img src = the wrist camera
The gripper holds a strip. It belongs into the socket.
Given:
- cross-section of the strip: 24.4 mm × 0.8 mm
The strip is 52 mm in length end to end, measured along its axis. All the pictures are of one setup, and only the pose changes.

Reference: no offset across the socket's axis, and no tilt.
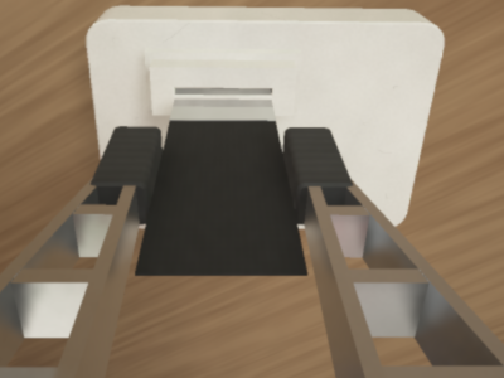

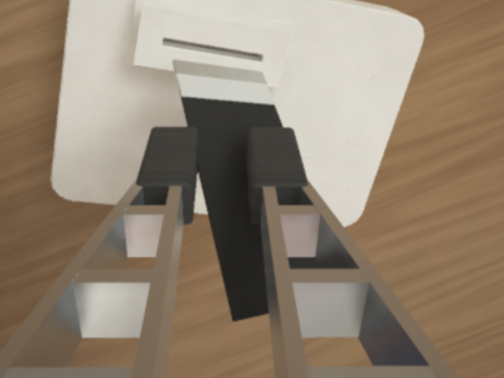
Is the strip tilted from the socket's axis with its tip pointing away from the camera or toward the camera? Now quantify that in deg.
34 degrees toward

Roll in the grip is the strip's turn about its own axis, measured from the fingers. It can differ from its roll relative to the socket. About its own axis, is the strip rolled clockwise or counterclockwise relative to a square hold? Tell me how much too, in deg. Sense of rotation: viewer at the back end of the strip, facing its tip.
28 degrees clockwise

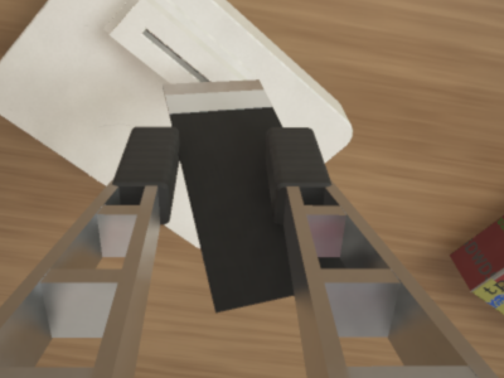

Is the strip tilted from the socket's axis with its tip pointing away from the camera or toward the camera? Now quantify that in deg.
12 degrees toward

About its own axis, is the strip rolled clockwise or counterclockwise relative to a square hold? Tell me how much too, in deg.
9 degrees clockwise

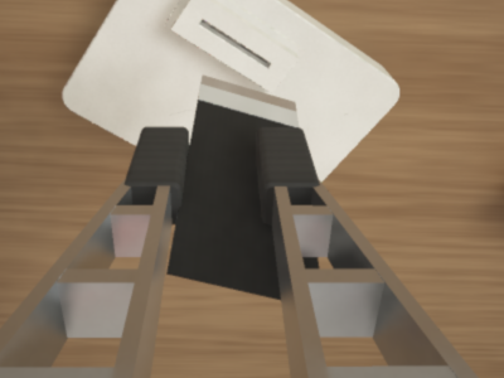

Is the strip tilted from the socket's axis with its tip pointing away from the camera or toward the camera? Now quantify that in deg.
8 degrees toward

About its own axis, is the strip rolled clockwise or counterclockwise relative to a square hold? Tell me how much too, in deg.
17 degrees clockwise

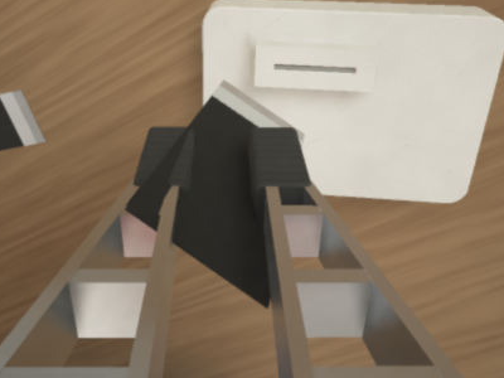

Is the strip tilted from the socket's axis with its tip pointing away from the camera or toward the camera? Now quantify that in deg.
4 degrees away

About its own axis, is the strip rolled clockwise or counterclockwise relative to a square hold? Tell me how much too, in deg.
30 degrees clockwise

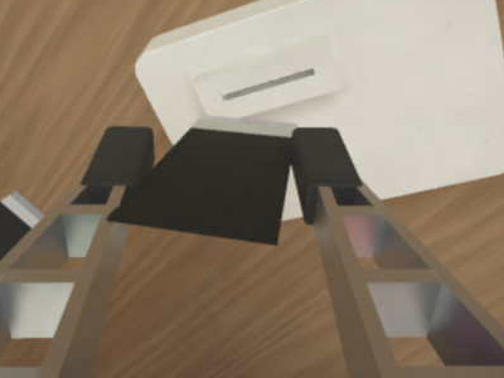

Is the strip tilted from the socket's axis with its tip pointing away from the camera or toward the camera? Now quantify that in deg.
16 degrees away

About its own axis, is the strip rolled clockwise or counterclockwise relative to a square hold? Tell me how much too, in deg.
1 degree clockwise

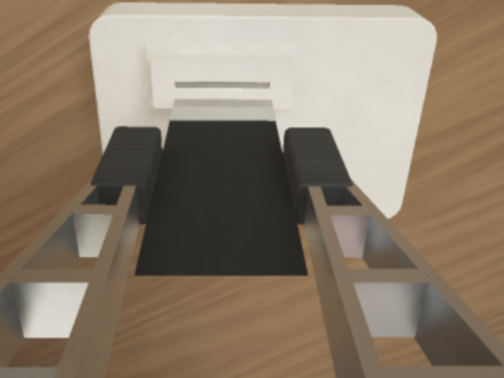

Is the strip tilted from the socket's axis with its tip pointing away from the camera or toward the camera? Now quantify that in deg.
0 degrees

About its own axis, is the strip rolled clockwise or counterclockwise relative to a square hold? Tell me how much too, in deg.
0 degrees
